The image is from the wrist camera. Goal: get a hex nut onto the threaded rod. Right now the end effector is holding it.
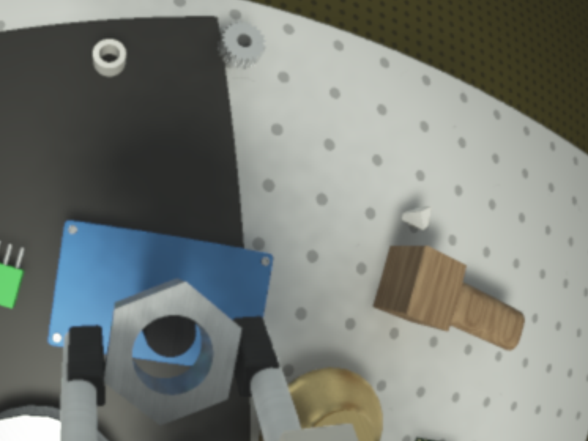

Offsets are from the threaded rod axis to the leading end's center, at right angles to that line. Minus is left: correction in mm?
7.8 mm
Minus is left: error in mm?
-7.8 mm
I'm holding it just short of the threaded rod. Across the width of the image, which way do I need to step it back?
To the right.
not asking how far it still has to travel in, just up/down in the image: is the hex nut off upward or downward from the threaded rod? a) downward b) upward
b
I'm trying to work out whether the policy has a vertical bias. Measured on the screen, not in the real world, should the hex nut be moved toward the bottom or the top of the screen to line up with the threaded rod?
Bottom
